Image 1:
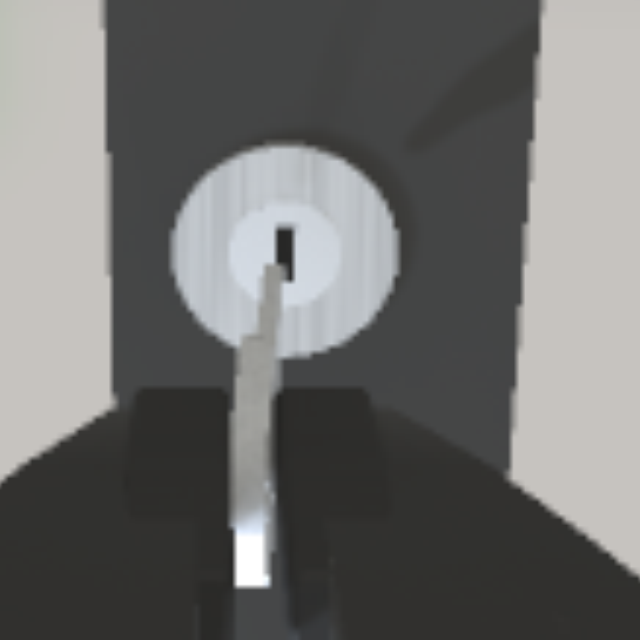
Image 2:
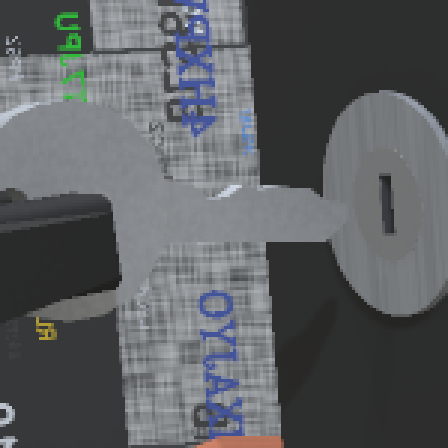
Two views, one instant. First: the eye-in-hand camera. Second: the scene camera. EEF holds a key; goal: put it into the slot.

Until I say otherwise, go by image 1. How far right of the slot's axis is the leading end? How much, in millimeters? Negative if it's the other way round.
-1.2
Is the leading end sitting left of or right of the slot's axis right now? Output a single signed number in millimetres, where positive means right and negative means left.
-1.2
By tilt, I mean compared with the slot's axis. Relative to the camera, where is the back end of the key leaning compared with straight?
Away from the camera
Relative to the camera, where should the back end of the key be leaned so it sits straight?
Toward the camera
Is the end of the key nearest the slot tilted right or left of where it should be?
right
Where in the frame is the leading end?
[274, 276]
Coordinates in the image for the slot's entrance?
[284, 254]
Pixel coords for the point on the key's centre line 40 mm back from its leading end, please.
[249, 516]
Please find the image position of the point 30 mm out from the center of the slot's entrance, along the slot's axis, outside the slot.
[290, 376]
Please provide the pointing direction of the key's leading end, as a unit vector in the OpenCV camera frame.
[0.09, -0.43, 0.90]
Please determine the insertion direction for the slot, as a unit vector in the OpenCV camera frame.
[0.03, -0.32, 0.95]
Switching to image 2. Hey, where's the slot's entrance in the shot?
[387, 204]
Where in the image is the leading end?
[342, 211]
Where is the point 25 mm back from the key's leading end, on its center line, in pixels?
[132, 210]
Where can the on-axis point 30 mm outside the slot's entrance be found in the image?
[133, 236]
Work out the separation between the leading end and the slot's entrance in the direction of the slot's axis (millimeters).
6.6 mm
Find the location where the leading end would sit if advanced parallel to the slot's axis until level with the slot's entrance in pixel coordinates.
[394, 205]
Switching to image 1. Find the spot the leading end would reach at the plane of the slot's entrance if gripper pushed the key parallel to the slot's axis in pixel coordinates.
[273, 253]
